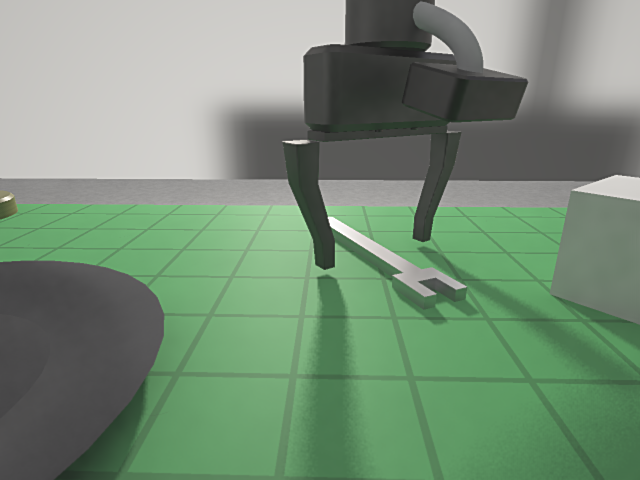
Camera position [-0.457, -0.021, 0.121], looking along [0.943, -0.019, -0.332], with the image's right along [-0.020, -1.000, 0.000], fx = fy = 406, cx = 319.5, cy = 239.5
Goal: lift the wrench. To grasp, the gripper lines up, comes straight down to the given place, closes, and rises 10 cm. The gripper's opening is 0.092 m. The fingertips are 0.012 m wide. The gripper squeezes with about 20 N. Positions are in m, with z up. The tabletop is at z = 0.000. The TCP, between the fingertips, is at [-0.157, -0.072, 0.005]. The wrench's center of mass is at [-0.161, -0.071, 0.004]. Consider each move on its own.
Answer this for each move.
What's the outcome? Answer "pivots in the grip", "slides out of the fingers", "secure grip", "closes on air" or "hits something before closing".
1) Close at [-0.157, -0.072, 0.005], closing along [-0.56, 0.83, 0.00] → secure grip
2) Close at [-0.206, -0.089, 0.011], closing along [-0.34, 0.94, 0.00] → closes on air
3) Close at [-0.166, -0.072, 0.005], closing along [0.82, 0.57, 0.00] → hits something before closing
